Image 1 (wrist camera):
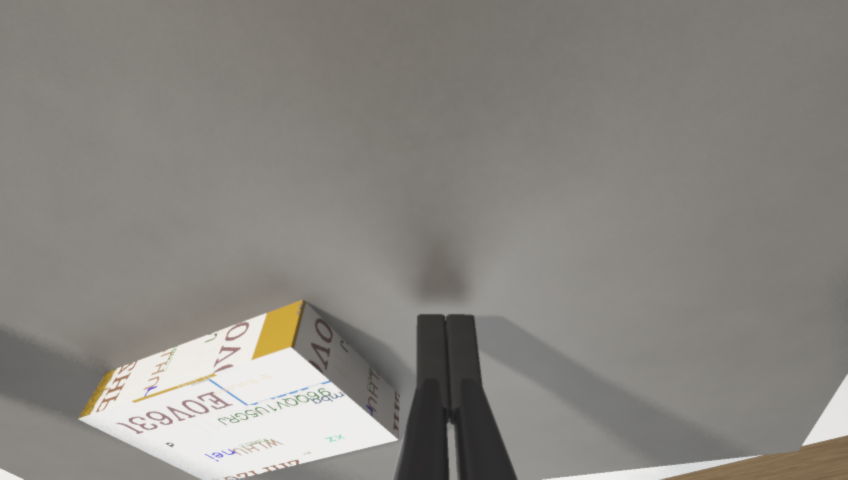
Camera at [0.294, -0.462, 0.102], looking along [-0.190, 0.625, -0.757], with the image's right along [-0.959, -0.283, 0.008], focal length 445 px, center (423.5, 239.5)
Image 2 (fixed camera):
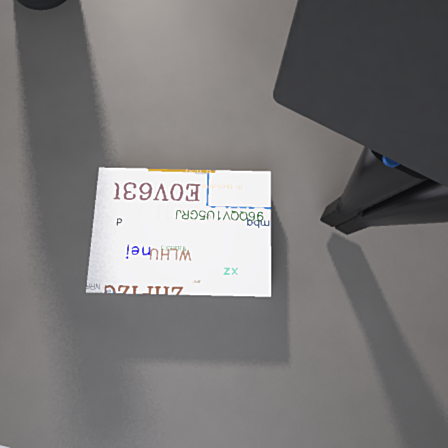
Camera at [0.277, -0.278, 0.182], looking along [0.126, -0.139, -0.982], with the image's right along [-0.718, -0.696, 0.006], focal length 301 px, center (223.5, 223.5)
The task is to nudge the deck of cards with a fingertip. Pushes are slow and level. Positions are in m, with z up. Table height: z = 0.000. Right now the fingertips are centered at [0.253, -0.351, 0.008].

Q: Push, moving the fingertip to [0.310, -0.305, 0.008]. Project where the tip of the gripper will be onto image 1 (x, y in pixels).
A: [264, 372]

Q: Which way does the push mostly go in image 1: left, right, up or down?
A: left

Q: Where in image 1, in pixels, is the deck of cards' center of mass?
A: [251, 406]

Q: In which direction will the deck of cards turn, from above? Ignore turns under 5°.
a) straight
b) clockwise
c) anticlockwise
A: c

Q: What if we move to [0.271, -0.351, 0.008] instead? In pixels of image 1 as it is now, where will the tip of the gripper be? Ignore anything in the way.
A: [392, 314]

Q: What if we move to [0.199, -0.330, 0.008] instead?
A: [562, 380]

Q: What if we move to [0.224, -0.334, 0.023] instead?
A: [512, 404]
